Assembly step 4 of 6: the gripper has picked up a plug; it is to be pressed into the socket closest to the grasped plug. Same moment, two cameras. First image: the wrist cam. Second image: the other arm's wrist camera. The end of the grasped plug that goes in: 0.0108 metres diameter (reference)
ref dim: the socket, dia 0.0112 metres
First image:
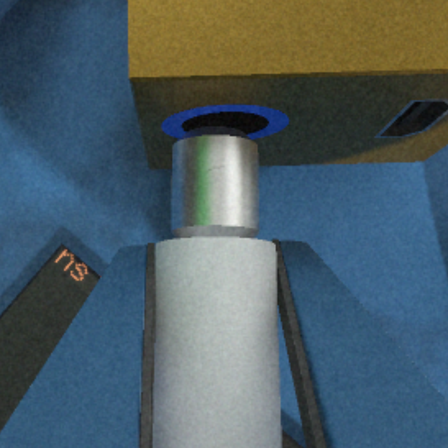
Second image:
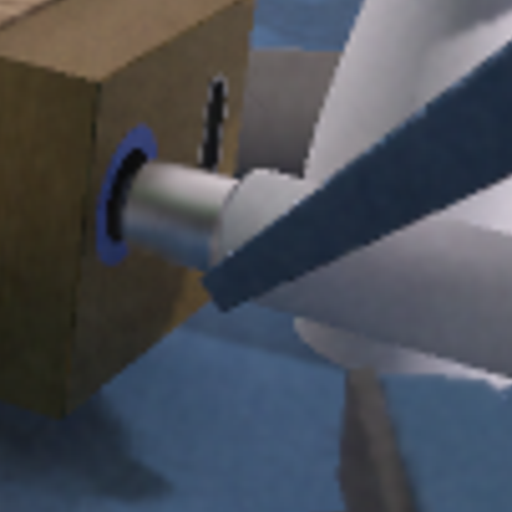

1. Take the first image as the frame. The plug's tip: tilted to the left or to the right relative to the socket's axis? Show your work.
Tip at [214, 135]
30 mm back along its center line: [216, 384]
If it were straight, that would be at [225, 384]
The difference has a component of 9.6 px to the left
At about 8.67 px/mm, that's 9.6 / 8.67 = 1.1 mm
Its tail end leans asin(1.1 / 30) = 2° that way, so its tip points to the right
=> right

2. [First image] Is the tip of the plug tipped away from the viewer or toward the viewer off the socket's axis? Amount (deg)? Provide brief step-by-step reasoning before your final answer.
If it were straight, the plug would be seen about 74° from end-on
It's seen about 73° from end-on
Its tail end leans 74 - 73 = 1° toward the viewer, so its tip points away from the viewer
=> away, 1°

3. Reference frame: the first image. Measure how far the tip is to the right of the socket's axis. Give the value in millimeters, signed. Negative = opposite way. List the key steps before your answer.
Tip at [214, 135], socket at [224, 124]
Gap along the axis ≈ 1.4 mm
Pushed straight in, it lands at [214, 125]
Its miss has a component of 10.4 px to the left
Scale that way ≈ 7.85 px/mm
Offset = 10.4 / 7.85 = 1.3 mm
=> -1.3

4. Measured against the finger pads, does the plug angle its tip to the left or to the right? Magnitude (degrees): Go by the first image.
right, 2°
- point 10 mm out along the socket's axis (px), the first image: [228, 202]
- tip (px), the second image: [132, 201]
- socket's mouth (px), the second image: [126, 195]
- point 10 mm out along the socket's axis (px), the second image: [207, 217]
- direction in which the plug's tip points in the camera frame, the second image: [-0.85, -0.21, 0.49]
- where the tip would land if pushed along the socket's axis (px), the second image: [121, 198]

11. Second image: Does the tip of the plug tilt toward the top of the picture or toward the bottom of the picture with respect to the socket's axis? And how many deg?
0°
